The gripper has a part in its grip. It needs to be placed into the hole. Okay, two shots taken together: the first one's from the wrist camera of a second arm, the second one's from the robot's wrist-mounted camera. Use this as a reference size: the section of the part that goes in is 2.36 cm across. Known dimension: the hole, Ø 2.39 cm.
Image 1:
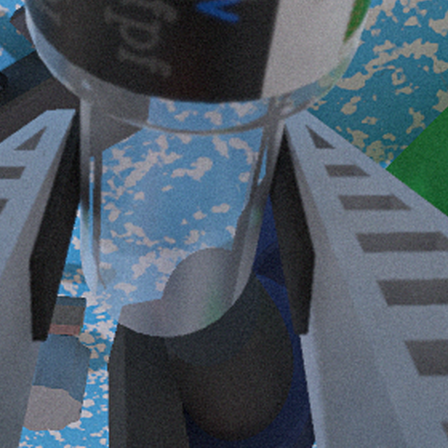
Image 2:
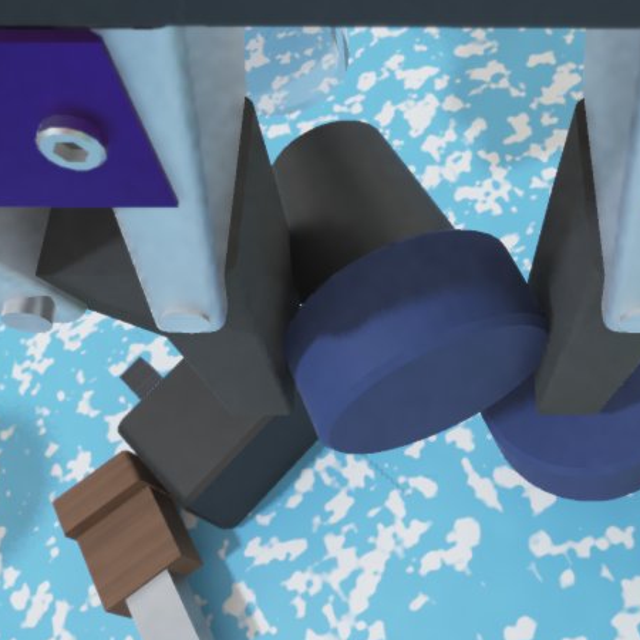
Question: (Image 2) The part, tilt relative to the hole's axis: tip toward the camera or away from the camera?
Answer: Away
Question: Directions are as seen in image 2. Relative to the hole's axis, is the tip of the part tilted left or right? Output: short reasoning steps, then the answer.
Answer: Tip at [328, 166]
30 mm back along its center line: [411, 333]
If it were straight, that would be at [342, 350]
The difference has a component of 69.2 px right
At about 7.55 px/mm, that's 69.2 / 7.55 = 9.2 mm
Its back end leans asin(9.2 / 30) = 18° that way, so its tip points left
So: Left
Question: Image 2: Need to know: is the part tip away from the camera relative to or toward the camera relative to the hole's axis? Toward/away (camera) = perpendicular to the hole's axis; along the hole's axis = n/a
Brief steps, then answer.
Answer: Image 2: tip at [328, 166], hole at [262, 58]
Image 1: tip at [209, 302], hole at [169, 235]
Let g be the gap along the axis, d the offset away from image 2's camera, and s the offset to the right in image 2
s ≈ 8.9 mm
In image 2 it looks 14.9 mm out along the axis: 0.71 g + 0.7 d - 0.03 s = 14.9
In image 1 it looks 9.5 mm out along the axis: 0.52 g - 0.79 d - 0.33 s = 9.5
Solving: g = 22.4 mm, d = -1.0 mm
So: Toward
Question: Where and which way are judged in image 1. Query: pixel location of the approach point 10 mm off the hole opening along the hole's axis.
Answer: [164, 272]
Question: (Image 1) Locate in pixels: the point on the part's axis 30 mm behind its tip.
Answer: [238, 369]
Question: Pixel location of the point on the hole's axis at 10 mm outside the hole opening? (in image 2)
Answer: [264, 106]
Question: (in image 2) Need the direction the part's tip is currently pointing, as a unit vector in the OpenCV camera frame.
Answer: [-0.42, -0.82, 0.39]
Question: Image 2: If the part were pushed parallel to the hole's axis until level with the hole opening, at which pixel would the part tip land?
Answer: [319, 52]
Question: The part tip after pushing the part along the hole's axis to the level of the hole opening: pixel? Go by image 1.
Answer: [223, 224]
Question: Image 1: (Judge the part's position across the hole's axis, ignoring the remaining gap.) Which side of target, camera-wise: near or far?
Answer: Far.
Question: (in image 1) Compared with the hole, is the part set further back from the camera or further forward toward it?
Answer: Further back
